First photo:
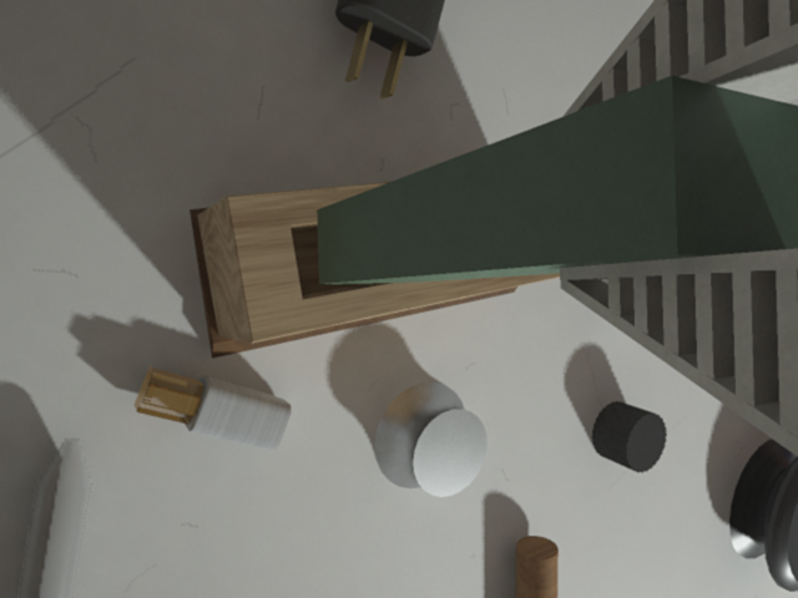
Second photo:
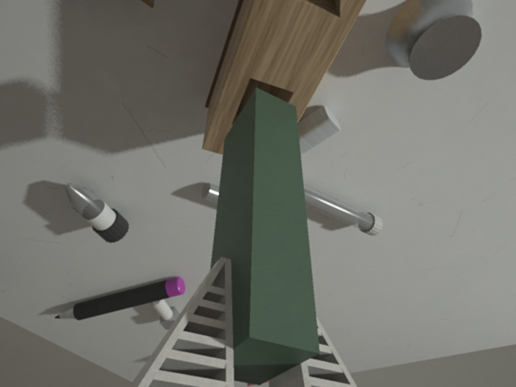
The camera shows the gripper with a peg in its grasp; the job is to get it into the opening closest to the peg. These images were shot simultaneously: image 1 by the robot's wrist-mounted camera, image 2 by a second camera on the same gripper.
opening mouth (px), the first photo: [348, 254]
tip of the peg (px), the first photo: [370, 247]
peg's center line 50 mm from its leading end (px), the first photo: [499, 223]
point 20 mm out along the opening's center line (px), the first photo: [384, 248]
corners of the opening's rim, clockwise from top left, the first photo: [290, 225], [390, 213], [401, 281], [302, 299]
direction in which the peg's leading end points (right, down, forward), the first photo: [-0.49, 0.02, 0.87]
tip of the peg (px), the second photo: [258, 123]
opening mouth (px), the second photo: [259, 113]
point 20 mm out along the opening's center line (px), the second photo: [259, 143]
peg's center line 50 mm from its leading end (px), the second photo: [257, 220]
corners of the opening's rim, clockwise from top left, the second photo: [250, 77], [293, 92], [267, 143], [228, 132]
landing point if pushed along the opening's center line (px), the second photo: [259, 109]
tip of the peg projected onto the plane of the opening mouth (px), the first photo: [354, 250]
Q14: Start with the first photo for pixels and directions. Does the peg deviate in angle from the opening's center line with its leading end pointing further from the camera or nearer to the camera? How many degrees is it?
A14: 0°
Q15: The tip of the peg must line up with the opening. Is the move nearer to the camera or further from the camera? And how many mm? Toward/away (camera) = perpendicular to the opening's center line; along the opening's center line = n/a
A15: nearer, 1.9 mm
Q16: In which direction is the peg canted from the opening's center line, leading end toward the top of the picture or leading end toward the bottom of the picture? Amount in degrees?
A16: 0°
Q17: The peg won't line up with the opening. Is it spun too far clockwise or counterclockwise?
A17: It's spun 8° too far clockwise.
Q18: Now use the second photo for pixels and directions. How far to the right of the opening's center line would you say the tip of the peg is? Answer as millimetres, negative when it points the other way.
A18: -0.2
